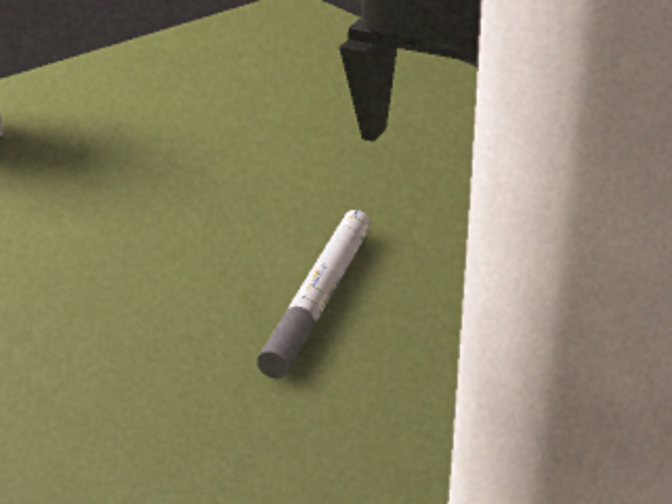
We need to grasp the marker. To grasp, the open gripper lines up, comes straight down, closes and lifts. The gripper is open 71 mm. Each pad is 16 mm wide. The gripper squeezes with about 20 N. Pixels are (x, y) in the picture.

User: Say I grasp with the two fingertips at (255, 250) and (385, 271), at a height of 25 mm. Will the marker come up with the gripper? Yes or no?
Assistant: No
